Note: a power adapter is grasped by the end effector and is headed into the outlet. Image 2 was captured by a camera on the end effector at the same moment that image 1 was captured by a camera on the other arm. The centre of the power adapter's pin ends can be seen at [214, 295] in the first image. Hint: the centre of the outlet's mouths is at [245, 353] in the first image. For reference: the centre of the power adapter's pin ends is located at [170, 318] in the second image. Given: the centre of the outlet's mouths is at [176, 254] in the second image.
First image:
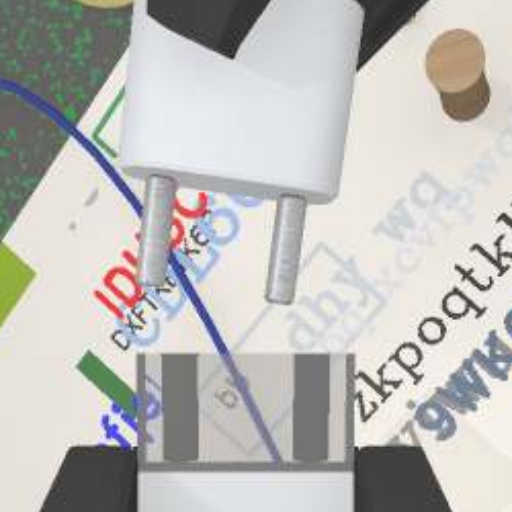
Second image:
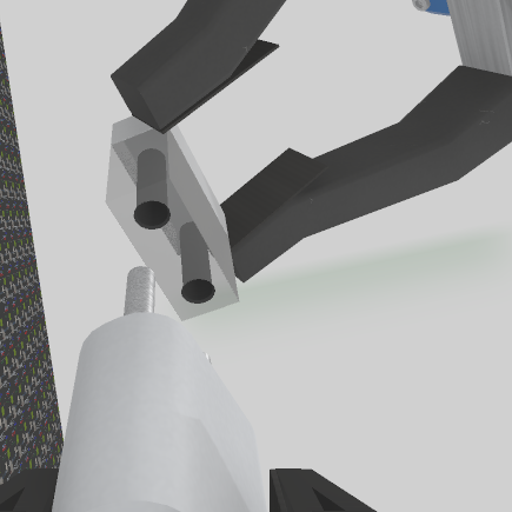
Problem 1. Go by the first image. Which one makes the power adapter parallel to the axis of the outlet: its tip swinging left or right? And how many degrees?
7 deg right
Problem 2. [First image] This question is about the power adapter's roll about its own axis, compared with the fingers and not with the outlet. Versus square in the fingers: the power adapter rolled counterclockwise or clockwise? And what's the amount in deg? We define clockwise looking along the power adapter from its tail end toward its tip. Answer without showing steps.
28 deg counterclockwise
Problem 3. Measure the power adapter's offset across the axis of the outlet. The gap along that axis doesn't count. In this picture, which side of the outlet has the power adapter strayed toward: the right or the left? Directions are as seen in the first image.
It has strayed toward the left.
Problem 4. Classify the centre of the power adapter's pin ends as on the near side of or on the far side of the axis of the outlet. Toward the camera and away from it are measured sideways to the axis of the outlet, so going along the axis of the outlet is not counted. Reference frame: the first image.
Far side
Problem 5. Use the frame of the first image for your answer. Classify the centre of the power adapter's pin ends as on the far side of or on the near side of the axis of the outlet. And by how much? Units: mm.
3.5 mm to the far side
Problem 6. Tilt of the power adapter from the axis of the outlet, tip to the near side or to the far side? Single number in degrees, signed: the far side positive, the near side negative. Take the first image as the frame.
2
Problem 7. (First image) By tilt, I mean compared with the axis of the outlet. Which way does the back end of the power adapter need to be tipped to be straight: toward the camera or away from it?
The back end needs to be tipped away from the camera.
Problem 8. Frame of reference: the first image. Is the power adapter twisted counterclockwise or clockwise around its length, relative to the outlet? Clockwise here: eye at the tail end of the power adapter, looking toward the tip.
Counterclockwise
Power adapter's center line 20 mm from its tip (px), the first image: [231, 153]
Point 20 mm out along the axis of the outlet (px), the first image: [245, 209]
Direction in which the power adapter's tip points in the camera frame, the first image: [-0.13, 0.98, 0.16]
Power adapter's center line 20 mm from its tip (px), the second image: [170, 427]
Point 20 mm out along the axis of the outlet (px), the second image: [182, 357]
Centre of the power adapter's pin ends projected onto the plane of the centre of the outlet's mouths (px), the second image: [168, 279]
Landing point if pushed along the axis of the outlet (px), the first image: [214, 353]
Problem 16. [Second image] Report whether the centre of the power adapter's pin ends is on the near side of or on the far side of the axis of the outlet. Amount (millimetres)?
5.5 mm to the far side
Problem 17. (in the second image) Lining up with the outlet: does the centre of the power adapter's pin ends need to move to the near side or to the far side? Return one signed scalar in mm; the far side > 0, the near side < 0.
-5.5
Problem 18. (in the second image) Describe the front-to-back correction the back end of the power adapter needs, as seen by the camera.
Leaning away from the camera
